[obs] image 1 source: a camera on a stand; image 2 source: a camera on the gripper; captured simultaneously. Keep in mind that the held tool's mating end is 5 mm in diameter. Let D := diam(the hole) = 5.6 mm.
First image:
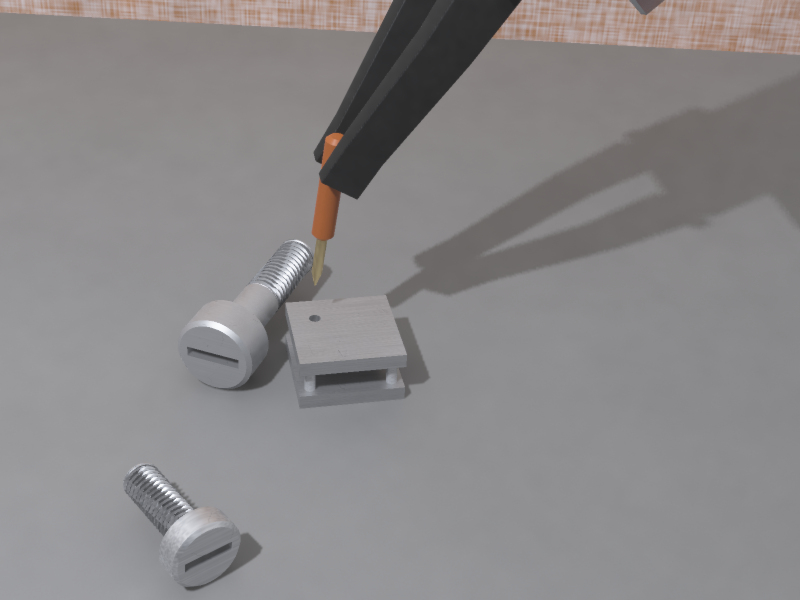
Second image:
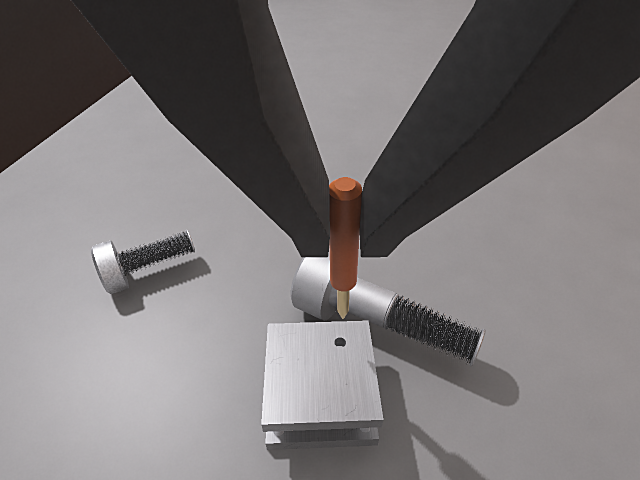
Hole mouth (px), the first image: (314, 318)
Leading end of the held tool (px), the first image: (314, 285)
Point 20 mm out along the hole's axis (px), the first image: (315, 283)
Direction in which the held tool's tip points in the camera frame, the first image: [-0.16, 0.81, 0.56]
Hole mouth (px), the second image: (340, 342)
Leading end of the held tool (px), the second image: (342, 318)
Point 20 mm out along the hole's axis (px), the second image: (341, 316)
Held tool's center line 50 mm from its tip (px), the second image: (344, 245)
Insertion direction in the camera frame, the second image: [0.00, 0.74, 0.68]
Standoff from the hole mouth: 18 mm
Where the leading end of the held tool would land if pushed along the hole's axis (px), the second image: (341, 342)
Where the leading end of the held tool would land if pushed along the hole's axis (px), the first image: (314, 317)

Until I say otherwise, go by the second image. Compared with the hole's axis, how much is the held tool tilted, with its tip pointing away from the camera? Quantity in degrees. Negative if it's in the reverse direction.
+7

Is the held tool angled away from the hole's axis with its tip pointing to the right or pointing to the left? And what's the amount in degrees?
Right, 1°

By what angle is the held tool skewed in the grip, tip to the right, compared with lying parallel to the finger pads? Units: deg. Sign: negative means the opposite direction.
+2
